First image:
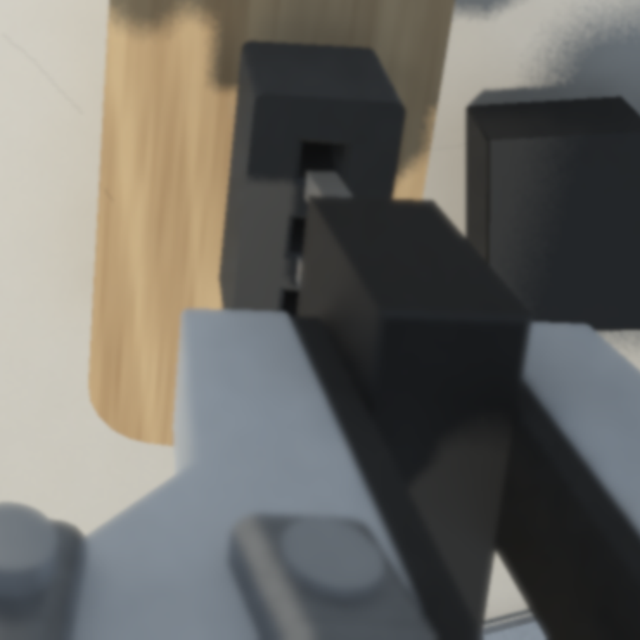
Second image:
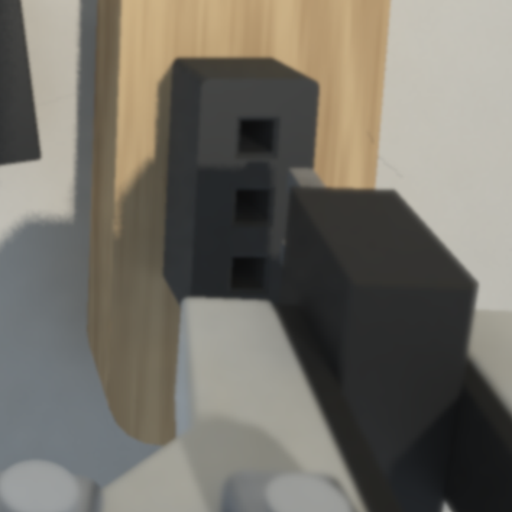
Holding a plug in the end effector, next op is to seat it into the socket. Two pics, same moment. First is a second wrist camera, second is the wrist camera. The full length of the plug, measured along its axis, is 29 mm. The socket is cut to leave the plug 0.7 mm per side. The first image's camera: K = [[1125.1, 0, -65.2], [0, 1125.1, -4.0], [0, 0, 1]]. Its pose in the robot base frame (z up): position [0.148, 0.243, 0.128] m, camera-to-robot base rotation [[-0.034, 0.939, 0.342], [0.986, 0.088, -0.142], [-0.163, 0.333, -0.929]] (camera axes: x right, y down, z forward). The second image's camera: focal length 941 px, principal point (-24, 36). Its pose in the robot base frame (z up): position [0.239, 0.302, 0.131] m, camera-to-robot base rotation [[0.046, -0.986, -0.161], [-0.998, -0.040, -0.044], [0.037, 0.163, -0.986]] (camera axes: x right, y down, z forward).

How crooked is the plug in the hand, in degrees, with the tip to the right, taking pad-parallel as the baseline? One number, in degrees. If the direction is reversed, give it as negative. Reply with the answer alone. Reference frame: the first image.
0

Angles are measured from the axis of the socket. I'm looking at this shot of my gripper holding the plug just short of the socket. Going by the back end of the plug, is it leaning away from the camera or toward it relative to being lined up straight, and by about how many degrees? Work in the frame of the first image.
Toward the camera, 3°

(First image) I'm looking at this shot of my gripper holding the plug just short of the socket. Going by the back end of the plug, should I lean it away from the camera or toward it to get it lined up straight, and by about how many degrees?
Away from the camera, 3°

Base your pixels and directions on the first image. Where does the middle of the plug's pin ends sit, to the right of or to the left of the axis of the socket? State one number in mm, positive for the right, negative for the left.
-0.8

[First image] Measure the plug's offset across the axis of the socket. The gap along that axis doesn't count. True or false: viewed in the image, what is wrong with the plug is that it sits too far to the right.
False

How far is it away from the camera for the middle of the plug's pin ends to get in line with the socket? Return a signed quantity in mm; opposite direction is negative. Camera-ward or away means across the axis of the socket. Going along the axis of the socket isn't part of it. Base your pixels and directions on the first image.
+2.2

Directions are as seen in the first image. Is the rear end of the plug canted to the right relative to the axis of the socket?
yes

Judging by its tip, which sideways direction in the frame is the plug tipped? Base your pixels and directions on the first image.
Left
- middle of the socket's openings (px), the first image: (312, 238)
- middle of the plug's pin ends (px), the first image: (311, 269)
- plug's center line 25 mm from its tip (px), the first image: (410, 453)
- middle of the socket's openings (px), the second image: (253, 206)
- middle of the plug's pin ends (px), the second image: (292, 251)
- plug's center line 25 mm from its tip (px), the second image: (375, 401)
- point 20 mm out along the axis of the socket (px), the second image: (325, 281)
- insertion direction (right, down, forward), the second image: [-0.04, -0.16, 0.99]
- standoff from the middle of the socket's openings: 8.3 mm
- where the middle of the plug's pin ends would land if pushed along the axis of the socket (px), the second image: (265, 222)
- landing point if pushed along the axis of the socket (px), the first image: (298, 220)

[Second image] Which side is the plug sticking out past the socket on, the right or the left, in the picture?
right

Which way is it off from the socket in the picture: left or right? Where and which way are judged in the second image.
Right

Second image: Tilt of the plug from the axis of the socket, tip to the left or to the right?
right

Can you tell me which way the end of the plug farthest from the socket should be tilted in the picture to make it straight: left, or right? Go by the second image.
Right
